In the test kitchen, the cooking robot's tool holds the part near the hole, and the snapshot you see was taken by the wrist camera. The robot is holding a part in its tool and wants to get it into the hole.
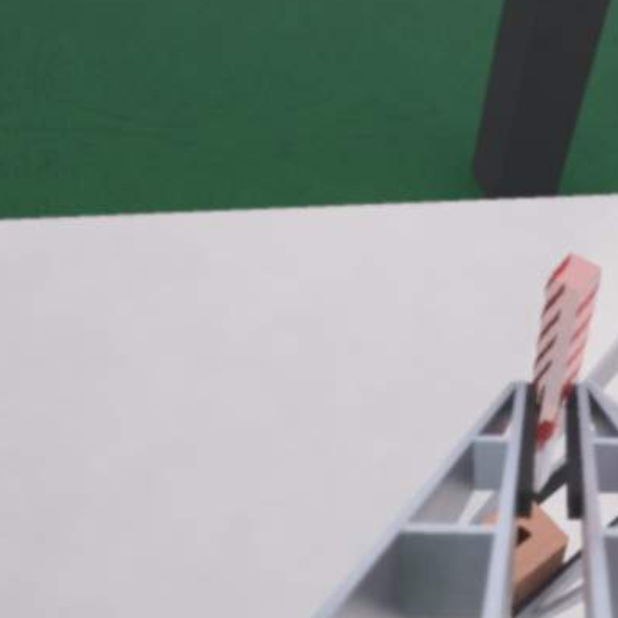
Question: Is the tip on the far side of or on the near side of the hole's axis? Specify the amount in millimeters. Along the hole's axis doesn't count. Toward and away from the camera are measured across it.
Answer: Near side, 0.5 mm

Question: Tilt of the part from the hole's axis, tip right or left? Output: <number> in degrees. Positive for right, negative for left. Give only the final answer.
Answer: 0.0

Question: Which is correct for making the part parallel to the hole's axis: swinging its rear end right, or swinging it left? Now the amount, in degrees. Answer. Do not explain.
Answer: 0.0°

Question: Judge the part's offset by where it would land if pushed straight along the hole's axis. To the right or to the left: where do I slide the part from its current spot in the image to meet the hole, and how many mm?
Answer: To the left, 1.8 mm

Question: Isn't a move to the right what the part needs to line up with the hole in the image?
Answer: No

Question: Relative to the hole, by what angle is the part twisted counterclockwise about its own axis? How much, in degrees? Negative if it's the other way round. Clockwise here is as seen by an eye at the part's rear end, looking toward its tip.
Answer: 16.5

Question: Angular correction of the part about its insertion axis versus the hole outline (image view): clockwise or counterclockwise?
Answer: clockwise
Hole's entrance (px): (518, 535)
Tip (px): (536, 481)
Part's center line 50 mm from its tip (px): (568, 310)
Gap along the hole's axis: 23.8 mm
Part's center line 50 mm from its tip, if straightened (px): (568, 310)
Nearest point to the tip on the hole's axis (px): (528, 477)
